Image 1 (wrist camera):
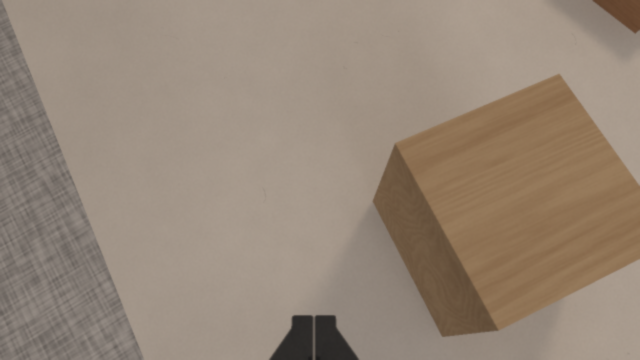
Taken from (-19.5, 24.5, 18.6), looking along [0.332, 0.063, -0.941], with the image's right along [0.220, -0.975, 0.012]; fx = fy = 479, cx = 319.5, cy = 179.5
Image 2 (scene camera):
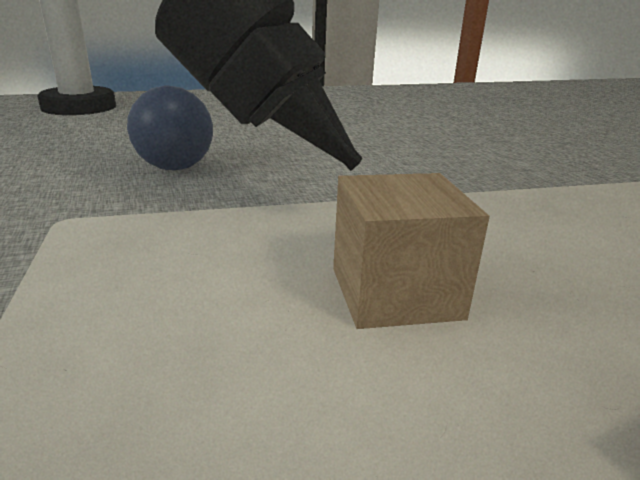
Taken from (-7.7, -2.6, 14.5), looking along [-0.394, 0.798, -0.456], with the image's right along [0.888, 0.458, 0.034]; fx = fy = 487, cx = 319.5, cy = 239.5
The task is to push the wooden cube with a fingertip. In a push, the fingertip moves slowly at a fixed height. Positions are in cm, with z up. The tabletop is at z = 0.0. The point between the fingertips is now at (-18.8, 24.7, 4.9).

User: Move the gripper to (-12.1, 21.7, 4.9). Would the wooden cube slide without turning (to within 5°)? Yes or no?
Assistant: No
